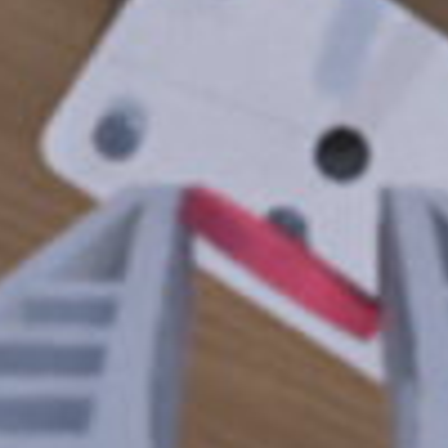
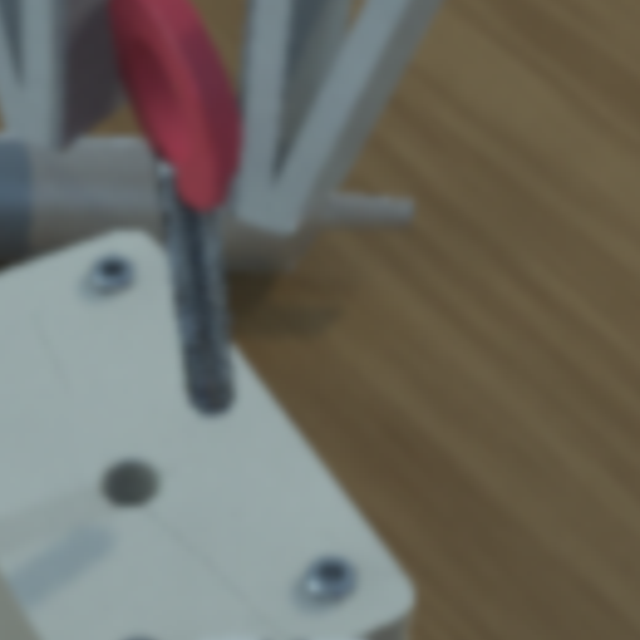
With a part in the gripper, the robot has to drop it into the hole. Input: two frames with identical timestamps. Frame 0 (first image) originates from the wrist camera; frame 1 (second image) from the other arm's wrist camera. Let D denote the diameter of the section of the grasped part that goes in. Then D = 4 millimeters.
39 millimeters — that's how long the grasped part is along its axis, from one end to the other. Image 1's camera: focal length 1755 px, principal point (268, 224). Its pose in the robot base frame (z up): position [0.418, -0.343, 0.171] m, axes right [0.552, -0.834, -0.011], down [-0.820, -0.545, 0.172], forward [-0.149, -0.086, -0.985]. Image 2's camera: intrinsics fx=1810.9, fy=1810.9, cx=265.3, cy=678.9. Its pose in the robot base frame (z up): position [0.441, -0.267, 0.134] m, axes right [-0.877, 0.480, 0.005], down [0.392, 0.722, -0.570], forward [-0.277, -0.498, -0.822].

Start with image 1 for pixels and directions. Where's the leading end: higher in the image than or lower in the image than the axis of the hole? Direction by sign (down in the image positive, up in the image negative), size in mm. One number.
5.2

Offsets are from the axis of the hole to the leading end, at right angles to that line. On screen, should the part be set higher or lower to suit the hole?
higher

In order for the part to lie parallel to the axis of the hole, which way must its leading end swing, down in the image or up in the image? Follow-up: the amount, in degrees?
up, 6.3°

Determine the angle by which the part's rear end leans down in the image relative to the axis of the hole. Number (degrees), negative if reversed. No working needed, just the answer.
-6.3
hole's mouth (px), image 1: (342, 154)
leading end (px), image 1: (283, 229)
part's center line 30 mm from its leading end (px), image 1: (282, 259)
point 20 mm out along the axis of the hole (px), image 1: (350, 190)
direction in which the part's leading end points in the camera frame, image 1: [0.01, -0.06, 1.00]
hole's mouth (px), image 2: (129, 482)
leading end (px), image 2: (211, 399)
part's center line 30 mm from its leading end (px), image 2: (178, 113)
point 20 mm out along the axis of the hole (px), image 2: (114, 302)
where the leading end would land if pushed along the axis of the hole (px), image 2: (213, 462)
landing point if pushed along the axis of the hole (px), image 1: (284, 214)

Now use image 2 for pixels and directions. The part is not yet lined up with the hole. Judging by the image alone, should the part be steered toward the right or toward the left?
Toward the left

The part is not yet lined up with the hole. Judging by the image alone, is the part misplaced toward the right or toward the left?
Toward the right

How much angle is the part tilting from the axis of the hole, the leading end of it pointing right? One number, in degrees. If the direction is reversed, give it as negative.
3.3
